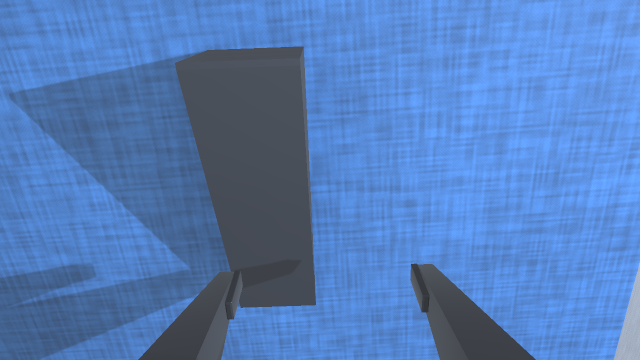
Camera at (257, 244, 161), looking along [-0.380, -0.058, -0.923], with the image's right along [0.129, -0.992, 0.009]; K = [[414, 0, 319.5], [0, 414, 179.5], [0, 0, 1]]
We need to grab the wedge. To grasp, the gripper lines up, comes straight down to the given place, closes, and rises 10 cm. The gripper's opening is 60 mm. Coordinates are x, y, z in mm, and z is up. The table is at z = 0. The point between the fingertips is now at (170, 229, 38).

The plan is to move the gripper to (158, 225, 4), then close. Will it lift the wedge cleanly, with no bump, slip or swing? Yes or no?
No

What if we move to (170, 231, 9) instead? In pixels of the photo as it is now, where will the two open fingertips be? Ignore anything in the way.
(250, 235) and (392, 229)

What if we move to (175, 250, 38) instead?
(184, 261) and (356, 254)

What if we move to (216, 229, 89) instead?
(213, 242) and (510, 231)
